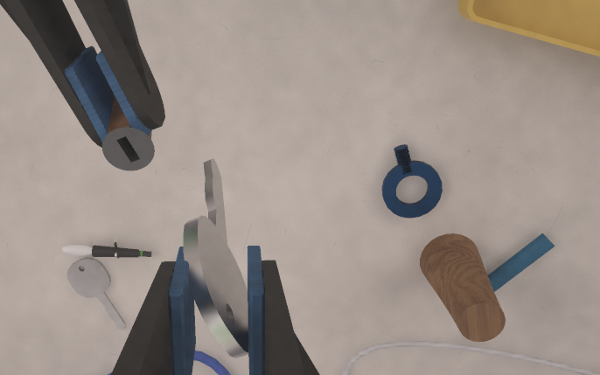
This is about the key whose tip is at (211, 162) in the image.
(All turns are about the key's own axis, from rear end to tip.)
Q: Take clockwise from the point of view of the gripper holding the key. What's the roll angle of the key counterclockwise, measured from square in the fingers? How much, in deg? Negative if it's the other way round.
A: 23.0

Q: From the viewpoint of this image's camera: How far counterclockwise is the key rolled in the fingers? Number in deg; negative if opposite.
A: 23.0

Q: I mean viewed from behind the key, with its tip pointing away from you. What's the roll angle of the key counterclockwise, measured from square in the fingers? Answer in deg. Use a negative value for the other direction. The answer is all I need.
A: 23.0
